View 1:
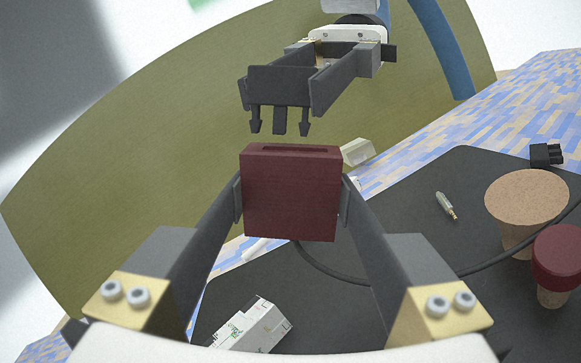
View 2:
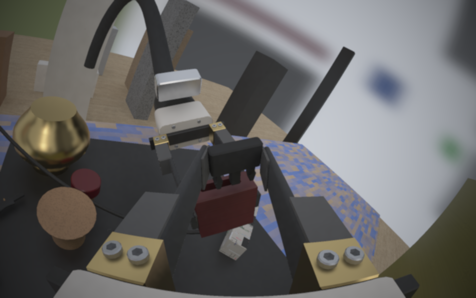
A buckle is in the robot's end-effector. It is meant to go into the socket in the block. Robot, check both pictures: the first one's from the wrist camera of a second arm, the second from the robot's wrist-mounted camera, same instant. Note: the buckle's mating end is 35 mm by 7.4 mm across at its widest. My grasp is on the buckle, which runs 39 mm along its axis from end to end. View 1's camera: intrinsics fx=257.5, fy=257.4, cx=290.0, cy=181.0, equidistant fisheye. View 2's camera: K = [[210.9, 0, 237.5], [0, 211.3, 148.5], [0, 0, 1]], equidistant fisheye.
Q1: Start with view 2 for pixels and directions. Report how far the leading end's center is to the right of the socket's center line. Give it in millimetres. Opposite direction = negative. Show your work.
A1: Leading end at (234, 181), socket at (220, 184)
Gap along the axis ≈ 6.3 mm
Pushed straight in, it lands at (234, 187)
Its miss has a component of 13.9 px to the right
Scale that way ≈ 1.19 px/mm
Offset = 13.9 / 1.19 = 11.7 mm
Answer: 11.7
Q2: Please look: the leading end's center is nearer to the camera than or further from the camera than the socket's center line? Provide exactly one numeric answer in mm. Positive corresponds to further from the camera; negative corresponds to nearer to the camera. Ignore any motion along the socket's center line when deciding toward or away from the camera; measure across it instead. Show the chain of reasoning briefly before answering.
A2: View 2: leading end at (234, 181), socket at (220, 184)
View 1: leading end at (279, 134), socket at (295, 148)
Let g be the gap along the axis, d the offset away from view 2's camera, and s the offset to the right in view 2
s ≈ 11.6 mm
In view 2 it looks 1.6 mm out along the axis: 0.71 g + 0.7 d - 0.03 s = 1.6
In view 1 it looks 8.2 mm out along the axis: 0.96 g - 0.24 d + 0.11 s = 8.2
Solving: g = 6.3 mm, d = -3.6 mm
Answer: -3.6
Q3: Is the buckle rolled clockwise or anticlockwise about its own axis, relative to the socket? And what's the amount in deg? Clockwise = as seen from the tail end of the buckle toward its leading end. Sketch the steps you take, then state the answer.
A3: Across its leading end, its midline runs from (215, 186) to (252, 177)
Matched to the socket, that would run from (215, 186) to (251, 176)
So it's rolled about 2° clockwise
Answer: 2° clockwise
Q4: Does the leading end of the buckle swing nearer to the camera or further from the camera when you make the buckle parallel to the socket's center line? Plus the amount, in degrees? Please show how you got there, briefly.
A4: Leading end at (234, 181)
30 mm back along its center line: (235, 154)
If it were straight, that would be at (235, 151)
The difference has a component of 2.6 px nearer to the camera
At about 0.82 px/mm, that's 2.6 / 0.82 = 3.2 mm
Its tail end leans asin(3.2 / 30) = 6° that way, so its leading end points further from the camera
Answer: 6° nearer
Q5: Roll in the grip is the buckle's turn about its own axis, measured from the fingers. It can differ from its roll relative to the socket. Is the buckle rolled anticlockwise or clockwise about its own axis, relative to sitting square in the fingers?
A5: Anticlockwise
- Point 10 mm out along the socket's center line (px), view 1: (295, 130)
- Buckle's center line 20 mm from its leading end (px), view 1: (281, 99)
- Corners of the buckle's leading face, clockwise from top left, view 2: (214, 182), (250, 173), (253, 180), (217, 189)
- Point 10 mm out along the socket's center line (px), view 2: (220, 175)
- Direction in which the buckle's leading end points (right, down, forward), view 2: [-0.04, 0.76, 0.65]
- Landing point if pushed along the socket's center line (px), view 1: (279, 144)
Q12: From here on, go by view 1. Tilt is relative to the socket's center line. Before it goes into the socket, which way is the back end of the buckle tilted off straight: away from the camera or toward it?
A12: The back end is tilted 5° away from the camera.
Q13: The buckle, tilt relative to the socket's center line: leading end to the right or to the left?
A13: Left
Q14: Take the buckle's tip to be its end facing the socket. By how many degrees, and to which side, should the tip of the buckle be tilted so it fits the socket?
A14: 2° to the right
